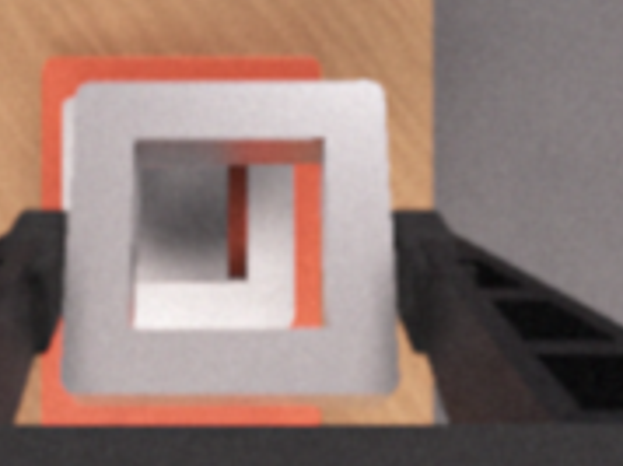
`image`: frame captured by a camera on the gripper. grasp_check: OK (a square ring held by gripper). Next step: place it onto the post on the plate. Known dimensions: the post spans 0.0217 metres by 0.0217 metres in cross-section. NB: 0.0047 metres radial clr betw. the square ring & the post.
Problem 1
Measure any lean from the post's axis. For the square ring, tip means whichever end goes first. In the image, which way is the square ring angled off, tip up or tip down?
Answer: Tip down
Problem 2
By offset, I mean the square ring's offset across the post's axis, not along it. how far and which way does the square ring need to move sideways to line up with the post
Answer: 11.0 mm left
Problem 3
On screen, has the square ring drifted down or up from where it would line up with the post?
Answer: Down
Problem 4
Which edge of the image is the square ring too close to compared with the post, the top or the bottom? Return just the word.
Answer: bottom
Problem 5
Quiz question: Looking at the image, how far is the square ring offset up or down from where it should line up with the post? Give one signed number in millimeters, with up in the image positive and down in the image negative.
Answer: -2.6 mm
